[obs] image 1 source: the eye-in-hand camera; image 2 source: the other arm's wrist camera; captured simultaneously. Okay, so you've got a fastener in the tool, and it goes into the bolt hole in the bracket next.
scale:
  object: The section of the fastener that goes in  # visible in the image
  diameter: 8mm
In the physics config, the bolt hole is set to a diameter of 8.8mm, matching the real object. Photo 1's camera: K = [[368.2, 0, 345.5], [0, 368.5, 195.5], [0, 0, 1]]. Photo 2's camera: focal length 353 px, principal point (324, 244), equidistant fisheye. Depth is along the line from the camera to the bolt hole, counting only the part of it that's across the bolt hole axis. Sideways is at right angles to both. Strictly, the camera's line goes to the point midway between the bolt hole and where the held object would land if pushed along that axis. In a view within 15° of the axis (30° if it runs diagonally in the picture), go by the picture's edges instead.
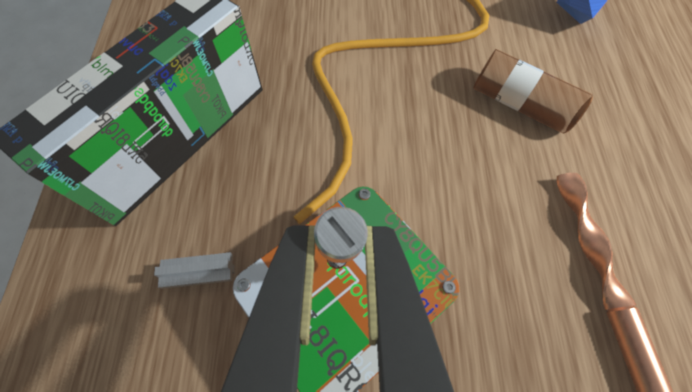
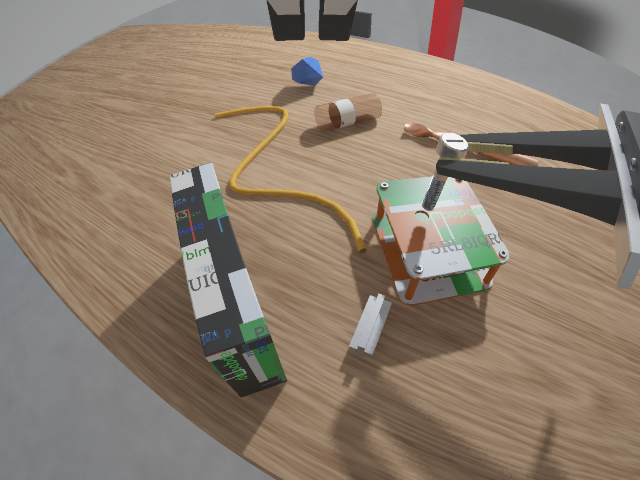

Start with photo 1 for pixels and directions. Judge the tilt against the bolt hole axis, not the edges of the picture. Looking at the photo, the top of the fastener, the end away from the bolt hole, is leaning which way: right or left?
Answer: right

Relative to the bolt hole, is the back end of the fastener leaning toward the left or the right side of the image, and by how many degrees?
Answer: Toward the right side, 2 degrees
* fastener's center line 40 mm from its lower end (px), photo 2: (450, 152)
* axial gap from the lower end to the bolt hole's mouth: 9.0 mm
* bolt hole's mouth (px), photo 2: (421, 215)
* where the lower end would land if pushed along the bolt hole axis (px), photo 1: (336, 263)
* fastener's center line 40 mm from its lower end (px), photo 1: (340, 237)
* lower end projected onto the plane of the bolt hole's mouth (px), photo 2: (424, 216)
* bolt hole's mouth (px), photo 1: (337, 258)
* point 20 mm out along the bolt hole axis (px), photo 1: (336, 245)
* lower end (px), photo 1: (336, 257)
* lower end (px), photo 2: (427, 206)

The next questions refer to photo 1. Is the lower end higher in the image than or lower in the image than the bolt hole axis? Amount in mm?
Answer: lower, 1.8 mm

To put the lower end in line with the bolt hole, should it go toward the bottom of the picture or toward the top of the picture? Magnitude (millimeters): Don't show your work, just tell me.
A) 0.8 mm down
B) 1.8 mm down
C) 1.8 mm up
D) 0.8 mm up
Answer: C
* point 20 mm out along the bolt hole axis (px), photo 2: (428, 191)
